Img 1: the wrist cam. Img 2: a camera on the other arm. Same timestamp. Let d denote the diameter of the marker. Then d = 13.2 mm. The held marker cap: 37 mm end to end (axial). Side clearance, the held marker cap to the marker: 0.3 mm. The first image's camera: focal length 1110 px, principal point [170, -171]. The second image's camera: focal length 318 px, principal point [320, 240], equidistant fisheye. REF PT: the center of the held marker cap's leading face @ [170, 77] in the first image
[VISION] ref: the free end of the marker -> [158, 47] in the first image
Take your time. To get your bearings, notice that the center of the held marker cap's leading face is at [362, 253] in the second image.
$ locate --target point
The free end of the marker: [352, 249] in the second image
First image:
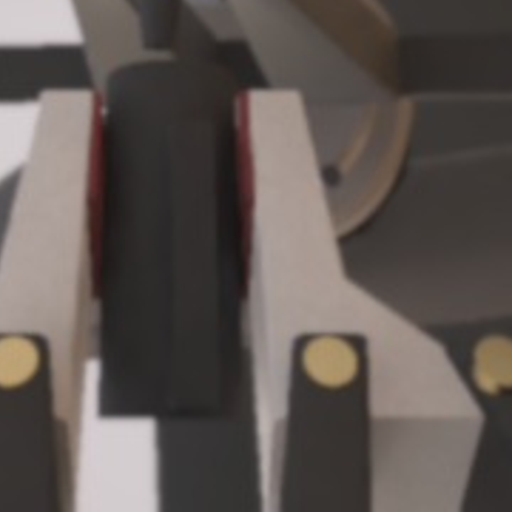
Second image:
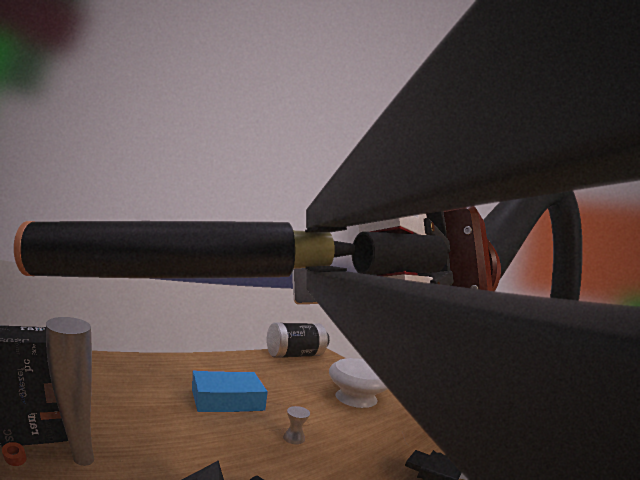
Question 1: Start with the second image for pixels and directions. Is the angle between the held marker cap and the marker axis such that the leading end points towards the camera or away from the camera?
Towards
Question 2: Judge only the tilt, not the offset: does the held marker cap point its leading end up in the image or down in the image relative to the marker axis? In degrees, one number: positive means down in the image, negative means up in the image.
-2
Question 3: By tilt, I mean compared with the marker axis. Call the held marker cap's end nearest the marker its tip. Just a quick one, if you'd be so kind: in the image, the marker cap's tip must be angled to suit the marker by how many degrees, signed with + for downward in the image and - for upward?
+2°
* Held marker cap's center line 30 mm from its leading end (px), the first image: [170, 346]
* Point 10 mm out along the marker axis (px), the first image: [157, 130]
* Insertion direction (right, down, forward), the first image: [0.01, -0.93, 0.37]
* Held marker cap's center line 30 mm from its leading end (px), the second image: [422, 253]
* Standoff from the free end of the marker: 0.0036 m
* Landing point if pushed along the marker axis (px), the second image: [353, 253]
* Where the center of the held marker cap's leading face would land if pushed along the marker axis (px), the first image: [170, 47]
